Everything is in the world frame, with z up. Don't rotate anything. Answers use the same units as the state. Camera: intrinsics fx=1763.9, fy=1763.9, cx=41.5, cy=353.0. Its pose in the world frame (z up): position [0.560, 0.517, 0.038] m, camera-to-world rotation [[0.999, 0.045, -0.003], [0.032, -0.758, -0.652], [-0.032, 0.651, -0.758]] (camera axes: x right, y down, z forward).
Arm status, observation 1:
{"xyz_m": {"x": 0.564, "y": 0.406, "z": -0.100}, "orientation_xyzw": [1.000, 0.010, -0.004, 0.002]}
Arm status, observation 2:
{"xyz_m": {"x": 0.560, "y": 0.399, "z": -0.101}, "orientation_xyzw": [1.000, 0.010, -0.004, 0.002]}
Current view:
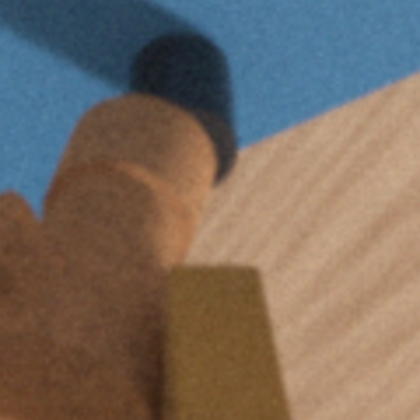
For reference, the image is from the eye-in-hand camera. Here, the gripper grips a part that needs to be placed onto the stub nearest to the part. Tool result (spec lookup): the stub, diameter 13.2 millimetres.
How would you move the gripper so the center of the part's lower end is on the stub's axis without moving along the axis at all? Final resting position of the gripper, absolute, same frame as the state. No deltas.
{"x": 0.565, "y": 0.396, "z": -0.101}
